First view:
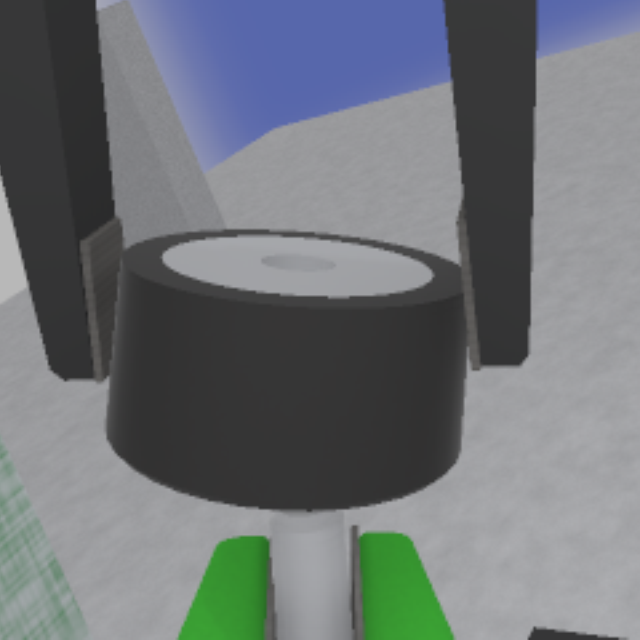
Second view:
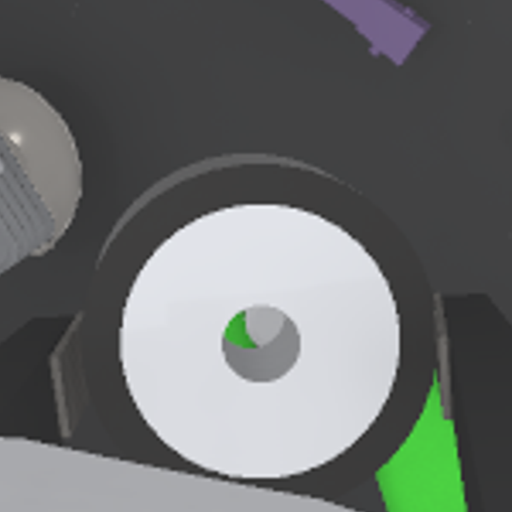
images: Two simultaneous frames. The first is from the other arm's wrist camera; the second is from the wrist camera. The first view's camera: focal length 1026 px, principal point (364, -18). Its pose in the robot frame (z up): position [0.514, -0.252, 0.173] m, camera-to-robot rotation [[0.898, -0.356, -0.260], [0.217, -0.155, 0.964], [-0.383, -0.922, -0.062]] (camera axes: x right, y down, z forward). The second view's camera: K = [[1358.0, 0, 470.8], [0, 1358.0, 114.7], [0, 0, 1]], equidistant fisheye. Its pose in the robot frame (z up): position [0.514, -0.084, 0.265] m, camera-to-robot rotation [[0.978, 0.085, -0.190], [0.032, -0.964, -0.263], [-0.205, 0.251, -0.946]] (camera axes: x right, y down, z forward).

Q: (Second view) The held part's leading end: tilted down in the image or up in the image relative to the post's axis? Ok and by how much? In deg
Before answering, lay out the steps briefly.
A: Leading end at (250, 313)
10 mm back along its center line: (255, 328)
If it were straight, that would be at (241, 329)
The difference has a component of 0.3 px up in the image
At about 8.5 px/mm, that's 0.3 / 8.5 = 0.0 mm
Its back end leans asin(0.0 / 10) = 0° that way
So: 0 degrees

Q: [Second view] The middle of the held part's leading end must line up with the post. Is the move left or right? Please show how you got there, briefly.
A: Leading end at (250, 313), post at (275, 321)
Gap along the axis ≈ 6.7 mm
Pushed straight on, it lands at (254, 304)
Its miss has a component of 20.5 px left
Scale that way ≈ 7.8 px/mm
Offset = 20.5 / 7.8 = 2.6 mm
So: Right

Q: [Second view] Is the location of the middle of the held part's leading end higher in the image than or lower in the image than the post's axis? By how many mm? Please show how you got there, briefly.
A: Leading end at (250, 313), post at (275, 321)
Gap along the axis ≈ 6.7 mm
Pushed straight on, it lands at (254, 304)
Its miss has a component of 17.6 px up in the image
Scale that way ≈ 7.71 px/mm
Offset = 17.6 / 7.71 = 2.3 mm
So: Higher, 2.3 mm

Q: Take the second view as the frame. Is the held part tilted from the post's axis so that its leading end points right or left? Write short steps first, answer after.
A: Leading end at (250, 313)
10 mm back along its center line: (255, 328)
If it were straight, that would be at (241, 329)
The difference has a component of 13.6 px right
At about 8.61 px/mm, that's 13.6 / 8.61 = 1.6 mm
Its back end leans asin(1.6 / 10) = 9° that way, so its leading end points left
So: Left
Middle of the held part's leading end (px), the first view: (284, 434)
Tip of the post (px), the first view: (305, 505)
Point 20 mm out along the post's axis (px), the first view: (292, 317)
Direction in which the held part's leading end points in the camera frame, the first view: [-0.08, 0.99, -0.06]
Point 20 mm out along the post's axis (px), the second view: (262, 354)
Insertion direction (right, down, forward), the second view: [-0.07, -0.04, 1.00]
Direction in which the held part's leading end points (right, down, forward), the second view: [-0.22, -0.03, 0.97]
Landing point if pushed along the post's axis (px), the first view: (288, 496)

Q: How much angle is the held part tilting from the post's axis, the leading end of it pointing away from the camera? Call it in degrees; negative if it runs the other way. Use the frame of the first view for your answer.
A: +3

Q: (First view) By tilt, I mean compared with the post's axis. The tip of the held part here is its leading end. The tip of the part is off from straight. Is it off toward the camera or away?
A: away
